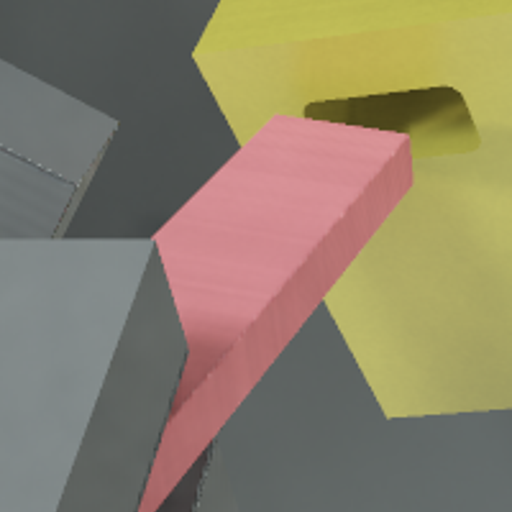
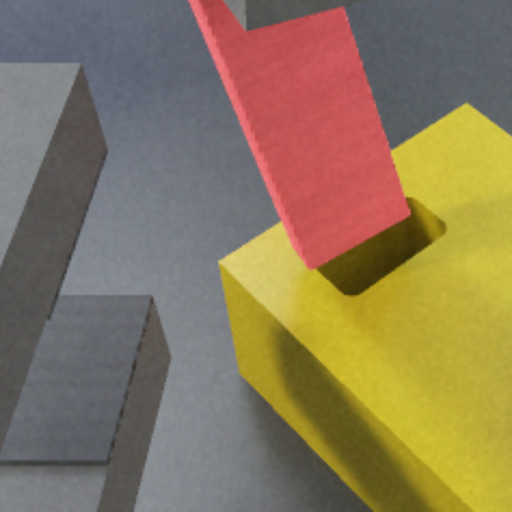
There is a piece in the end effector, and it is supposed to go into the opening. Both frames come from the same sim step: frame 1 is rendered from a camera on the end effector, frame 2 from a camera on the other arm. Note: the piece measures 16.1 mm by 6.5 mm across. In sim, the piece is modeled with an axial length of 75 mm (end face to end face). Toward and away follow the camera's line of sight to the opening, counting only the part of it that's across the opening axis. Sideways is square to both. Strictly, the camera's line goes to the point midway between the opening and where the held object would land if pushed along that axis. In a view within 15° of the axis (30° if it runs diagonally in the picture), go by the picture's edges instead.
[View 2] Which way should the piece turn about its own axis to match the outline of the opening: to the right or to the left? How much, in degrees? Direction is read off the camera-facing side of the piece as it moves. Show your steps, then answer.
Across its tip, its midline runs from [303, 258] to [399, 205]
Matched to the opening, that would run from [310, 264] to [392, 200]
So it's rolled about 13° to the left
Answer: right, 13°
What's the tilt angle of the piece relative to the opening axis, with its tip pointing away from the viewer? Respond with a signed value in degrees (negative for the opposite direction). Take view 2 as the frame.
-6
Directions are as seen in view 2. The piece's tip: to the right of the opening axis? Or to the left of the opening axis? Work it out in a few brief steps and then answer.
Tip at [352, 231], opening at [380, 244]
Gap along the axis ≈ 4.7 mm
Pushed straight in, it lands at [353, 253]
Its miss has a component of 27.7 px to the left
Scale that way ≈ 7.04 px/mm
Offset = 27.7 / 7.04 = 3.9 mm
Answer: left
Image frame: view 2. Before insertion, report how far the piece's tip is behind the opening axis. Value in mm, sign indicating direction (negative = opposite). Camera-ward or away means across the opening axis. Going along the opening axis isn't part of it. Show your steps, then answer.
View 2: tip at [352, 231], opening at [380, 244]
View 1: tip at [345, 148], opening at [392, 127]
Let g be the gap along the axis, d the offset away from view 2's camera, and s the offset to the right in view 2
s ≈ -3.9 mm
In view 2 it looks 2.0 mm out along the axis: 0.64 g + 0.77 d + 0.01 s = 2.0
In view 1 it looks 3.9 mm out along the axis: 0.68 g - 0.73 d + 0.03 s = 3.9
Solving: g = 4.6 mm, d = -1.2 mm
Answer: -1.2
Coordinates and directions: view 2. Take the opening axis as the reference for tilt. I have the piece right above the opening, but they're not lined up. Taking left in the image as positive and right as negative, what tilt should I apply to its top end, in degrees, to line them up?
-12°
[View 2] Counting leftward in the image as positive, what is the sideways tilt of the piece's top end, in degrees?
12°
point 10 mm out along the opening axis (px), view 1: [370, 186]
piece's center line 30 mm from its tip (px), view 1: [213, 296]
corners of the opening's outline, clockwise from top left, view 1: [297, 103], [458, 84], [485, 150], [329, 168]
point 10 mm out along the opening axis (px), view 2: [378, 198]
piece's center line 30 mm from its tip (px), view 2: [289, 62]
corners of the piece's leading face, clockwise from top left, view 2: [295, 247], [390, 195], [408, 216], [312, 270]
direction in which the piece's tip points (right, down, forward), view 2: [0.18, 0.75, 0.63]
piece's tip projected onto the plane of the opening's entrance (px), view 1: [355, 121]
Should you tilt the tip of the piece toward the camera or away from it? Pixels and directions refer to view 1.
toward
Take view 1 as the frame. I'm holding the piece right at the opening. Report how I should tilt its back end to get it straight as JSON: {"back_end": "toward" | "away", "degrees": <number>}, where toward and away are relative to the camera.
{"back_end": "away", "degrees": 7}
